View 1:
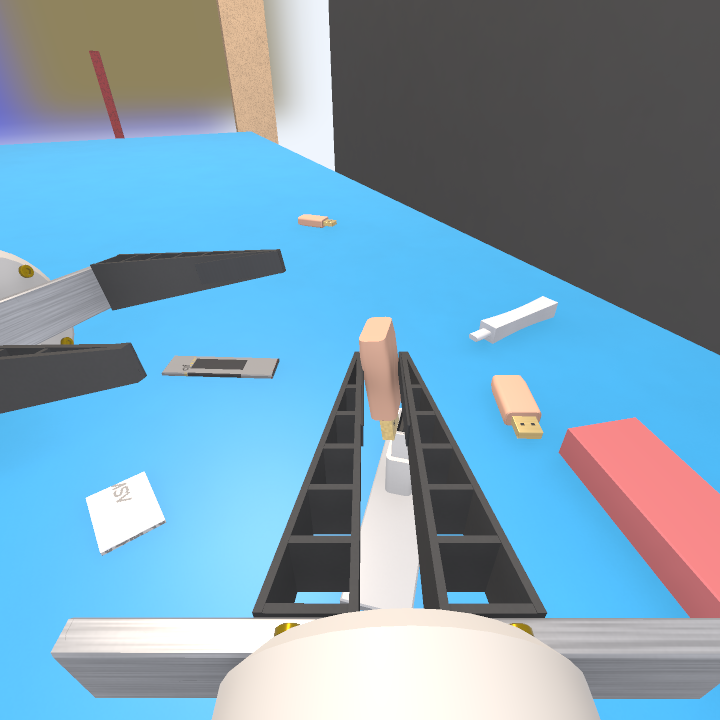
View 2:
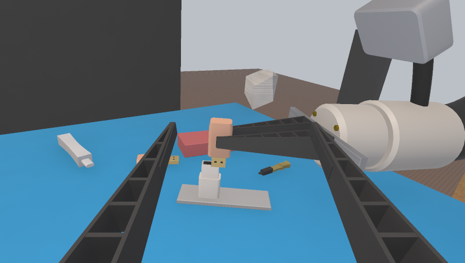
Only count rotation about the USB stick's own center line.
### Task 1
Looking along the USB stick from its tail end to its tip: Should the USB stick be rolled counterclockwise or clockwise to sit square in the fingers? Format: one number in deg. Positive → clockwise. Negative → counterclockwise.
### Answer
-13
